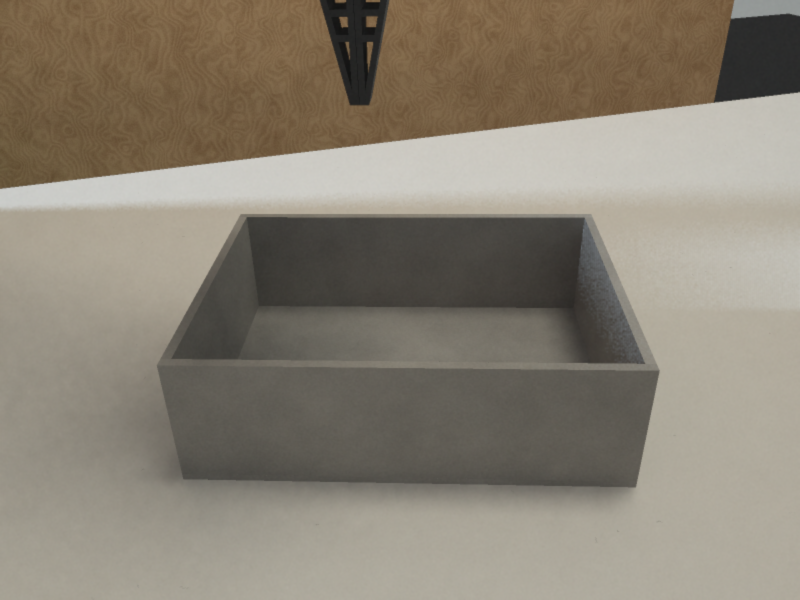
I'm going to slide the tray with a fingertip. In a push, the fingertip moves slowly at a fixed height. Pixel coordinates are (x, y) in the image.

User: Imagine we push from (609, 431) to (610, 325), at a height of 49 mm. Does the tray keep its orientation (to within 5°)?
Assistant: No
